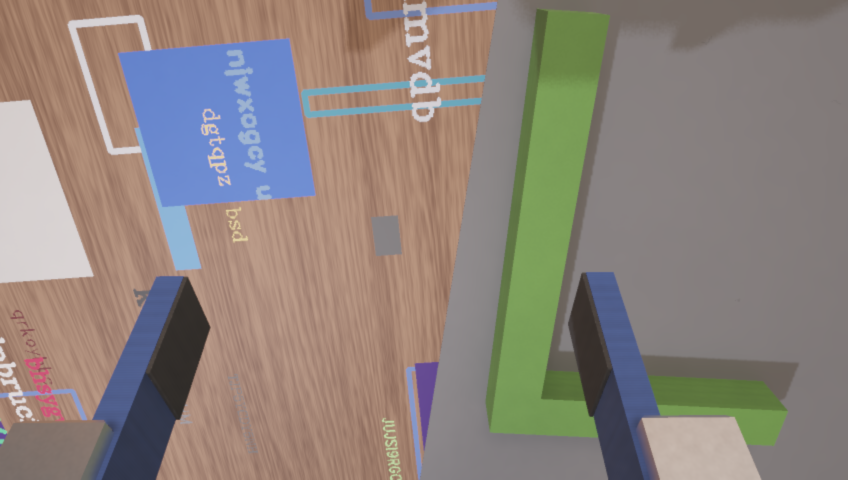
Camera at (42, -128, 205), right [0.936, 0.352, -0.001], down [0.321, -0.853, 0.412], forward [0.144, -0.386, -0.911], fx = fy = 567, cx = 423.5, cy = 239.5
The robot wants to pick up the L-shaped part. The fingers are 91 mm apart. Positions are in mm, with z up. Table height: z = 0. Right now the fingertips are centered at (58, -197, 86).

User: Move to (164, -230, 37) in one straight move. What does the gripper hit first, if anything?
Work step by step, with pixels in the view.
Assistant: Path of the gripper's tip: (386, 300) to (634, 393)
Height above the table: 86 mm to 37 mm
Nothing is in the way.
Answer: Nothing

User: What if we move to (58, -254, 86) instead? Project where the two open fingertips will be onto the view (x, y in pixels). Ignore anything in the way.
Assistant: (159, 466) and (481, 464)

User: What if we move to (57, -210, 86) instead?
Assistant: (183, 342) and (545, 339)

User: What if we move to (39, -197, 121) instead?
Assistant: (26, 370) and (526, 365)
